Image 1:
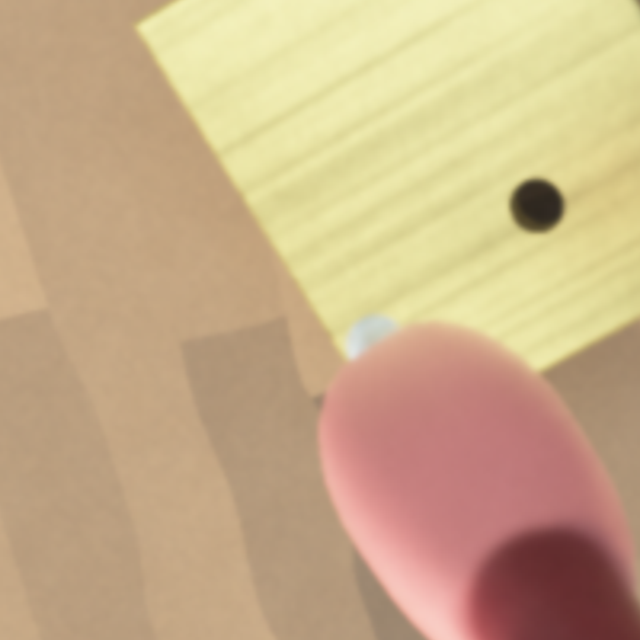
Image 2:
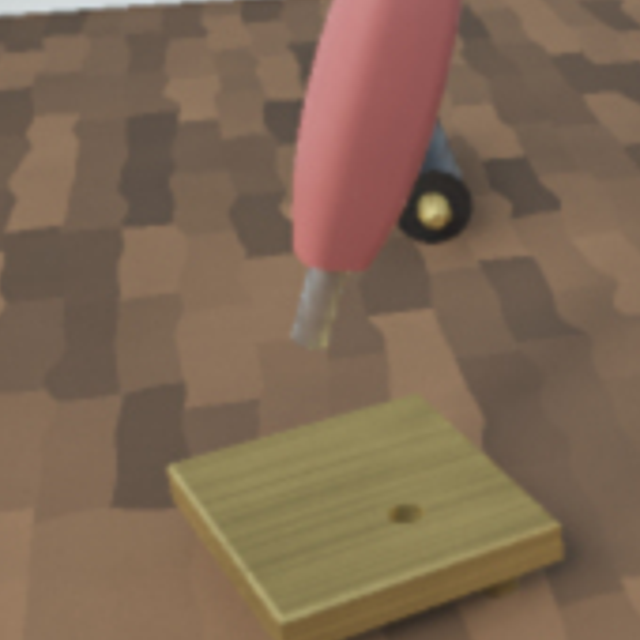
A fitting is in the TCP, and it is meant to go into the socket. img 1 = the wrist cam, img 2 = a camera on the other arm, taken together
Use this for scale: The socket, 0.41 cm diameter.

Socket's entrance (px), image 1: (536, 206)
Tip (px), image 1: (376, 343)
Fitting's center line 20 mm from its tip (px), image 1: (433, 431)
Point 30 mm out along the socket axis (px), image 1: (476, 285)
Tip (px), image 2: (309, 340)
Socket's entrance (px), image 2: (406, 513)
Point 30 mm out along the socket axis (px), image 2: (380, 262)
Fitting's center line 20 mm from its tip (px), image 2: (358, 158)
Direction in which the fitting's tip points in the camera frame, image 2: [-0.33, 0.83, 0.45]
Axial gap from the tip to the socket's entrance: 23.9 mm
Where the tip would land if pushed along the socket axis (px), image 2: (335, 541)
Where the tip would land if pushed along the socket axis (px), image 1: (441, 271)

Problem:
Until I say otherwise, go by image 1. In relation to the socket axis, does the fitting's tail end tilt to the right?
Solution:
Yes

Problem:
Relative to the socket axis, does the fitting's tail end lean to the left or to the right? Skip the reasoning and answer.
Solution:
Right

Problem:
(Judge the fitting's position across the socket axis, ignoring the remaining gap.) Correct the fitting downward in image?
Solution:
No

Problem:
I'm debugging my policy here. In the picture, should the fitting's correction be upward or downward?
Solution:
Upward

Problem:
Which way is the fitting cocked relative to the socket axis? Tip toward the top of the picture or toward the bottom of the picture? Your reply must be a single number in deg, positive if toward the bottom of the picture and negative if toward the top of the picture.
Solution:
-1

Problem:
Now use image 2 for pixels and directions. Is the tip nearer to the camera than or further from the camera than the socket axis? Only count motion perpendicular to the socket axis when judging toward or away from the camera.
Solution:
Nearer

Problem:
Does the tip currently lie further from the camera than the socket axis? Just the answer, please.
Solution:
No
